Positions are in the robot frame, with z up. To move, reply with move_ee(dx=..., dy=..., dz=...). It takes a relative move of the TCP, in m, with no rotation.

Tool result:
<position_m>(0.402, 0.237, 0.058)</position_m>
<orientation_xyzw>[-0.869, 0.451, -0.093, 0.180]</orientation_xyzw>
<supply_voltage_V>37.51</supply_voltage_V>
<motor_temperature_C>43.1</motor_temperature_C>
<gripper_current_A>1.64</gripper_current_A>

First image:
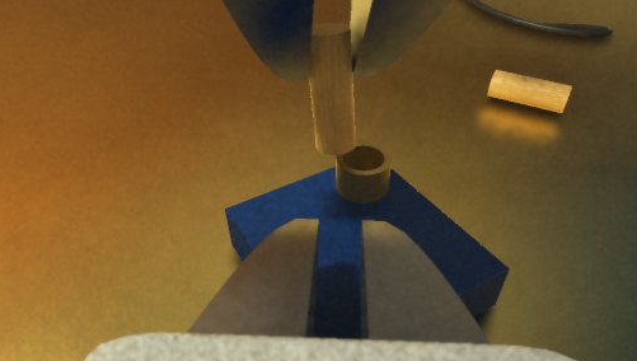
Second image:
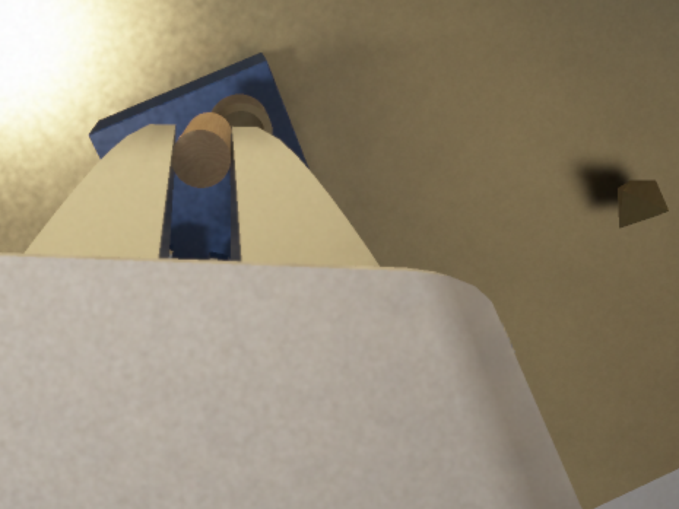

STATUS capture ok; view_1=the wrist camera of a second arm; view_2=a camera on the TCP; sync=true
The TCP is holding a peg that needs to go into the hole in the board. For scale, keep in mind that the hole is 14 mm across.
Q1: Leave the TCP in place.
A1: move_ee(dx=0.000, dy=0.000, dz=0.000)
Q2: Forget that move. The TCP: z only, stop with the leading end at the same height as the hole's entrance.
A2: move_ee(dx=0.000, dy=0.000, dz=-0.005)
